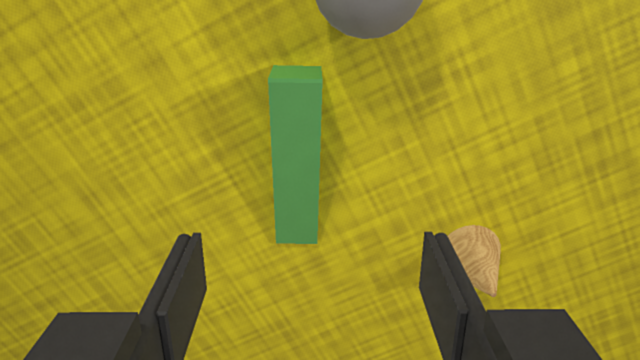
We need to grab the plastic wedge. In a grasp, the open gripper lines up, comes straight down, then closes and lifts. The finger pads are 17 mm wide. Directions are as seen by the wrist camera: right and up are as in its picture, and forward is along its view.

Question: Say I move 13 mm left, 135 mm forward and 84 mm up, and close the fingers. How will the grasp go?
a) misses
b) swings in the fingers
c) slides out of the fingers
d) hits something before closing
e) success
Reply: e
